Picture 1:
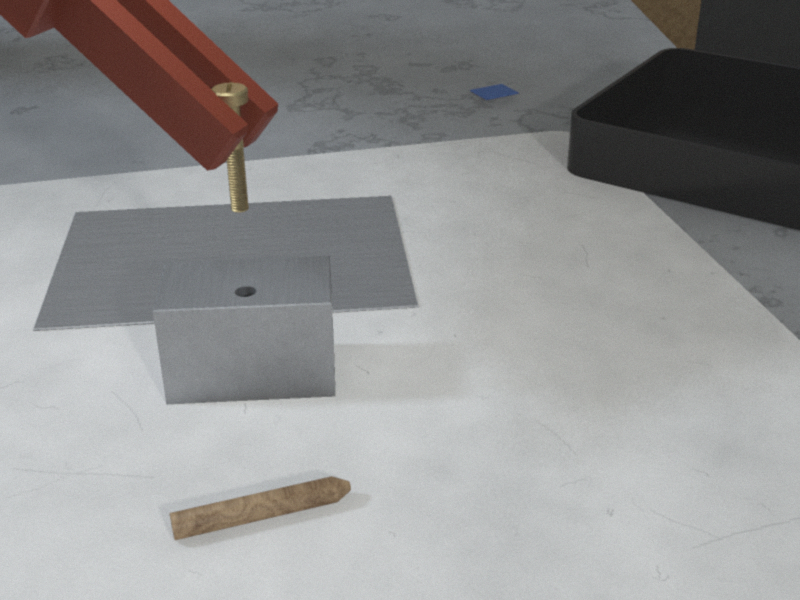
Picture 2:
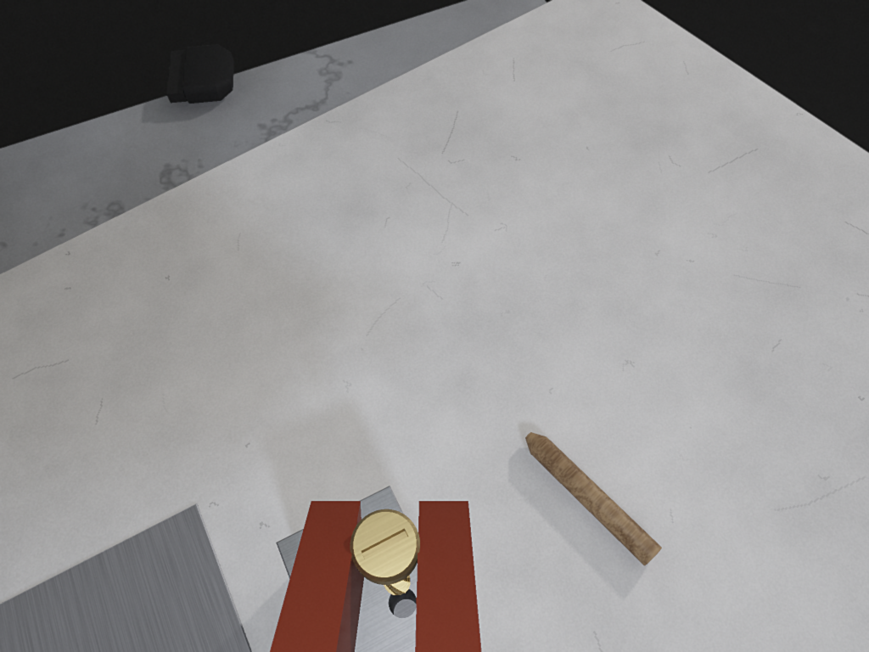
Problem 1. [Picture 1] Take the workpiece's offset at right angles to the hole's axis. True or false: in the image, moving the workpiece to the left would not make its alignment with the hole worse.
True
